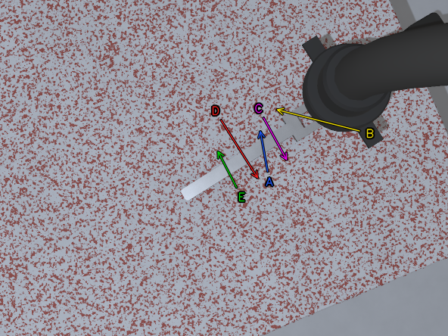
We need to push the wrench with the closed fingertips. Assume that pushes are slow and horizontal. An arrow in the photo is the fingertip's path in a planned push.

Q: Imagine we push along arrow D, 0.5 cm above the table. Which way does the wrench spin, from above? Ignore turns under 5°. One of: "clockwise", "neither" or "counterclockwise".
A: counterclockwise

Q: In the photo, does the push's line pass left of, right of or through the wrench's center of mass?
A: Left of it

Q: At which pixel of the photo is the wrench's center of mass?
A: (255, 151)

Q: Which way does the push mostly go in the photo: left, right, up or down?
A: down
